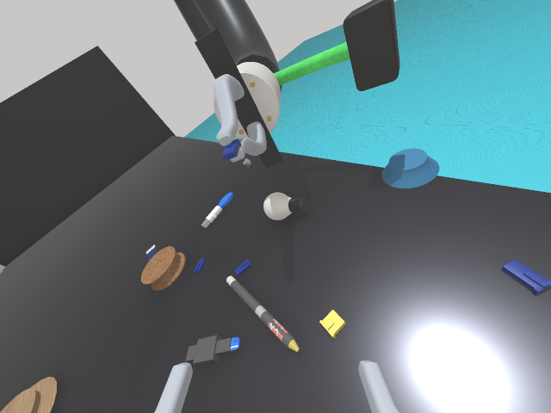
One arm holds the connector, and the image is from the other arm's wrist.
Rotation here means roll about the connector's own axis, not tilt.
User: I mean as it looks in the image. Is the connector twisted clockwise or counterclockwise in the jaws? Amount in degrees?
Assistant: 4 degrees clockwise
